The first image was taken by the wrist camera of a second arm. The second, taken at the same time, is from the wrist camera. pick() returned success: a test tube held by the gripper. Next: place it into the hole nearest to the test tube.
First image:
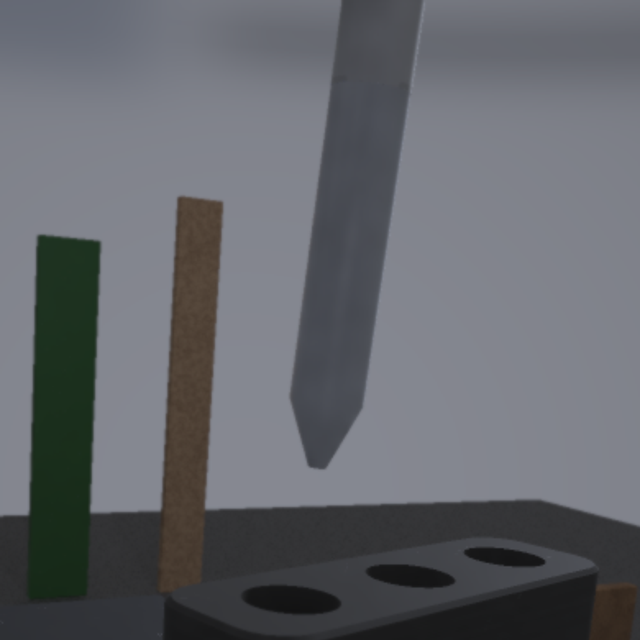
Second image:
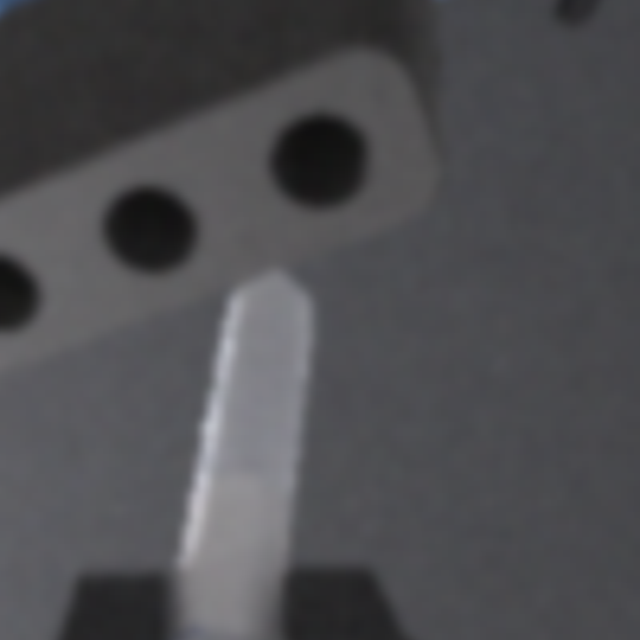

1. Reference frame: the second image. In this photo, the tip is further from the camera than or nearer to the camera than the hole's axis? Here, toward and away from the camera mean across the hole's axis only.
Further
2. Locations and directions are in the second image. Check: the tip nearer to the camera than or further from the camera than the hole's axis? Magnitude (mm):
6.9 mm further
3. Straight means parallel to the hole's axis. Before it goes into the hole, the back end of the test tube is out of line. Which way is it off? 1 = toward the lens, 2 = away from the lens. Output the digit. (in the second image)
1
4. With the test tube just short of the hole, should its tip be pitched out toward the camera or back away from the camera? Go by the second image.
Out toward the camera
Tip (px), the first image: (317, 466)
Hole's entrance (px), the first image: (290, 599)
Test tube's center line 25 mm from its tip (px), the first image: (342, 291)
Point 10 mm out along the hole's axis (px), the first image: (296, 529)
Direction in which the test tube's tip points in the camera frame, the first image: [-0.12, 0.97, 0.23]
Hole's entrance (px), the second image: (320, 162)
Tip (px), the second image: (276, 278)
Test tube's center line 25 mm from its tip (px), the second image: (261, 381)
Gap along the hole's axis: 17.6 mm
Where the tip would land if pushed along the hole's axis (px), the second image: (282, 207)
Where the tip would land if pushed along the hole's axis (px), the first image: (307, 585)
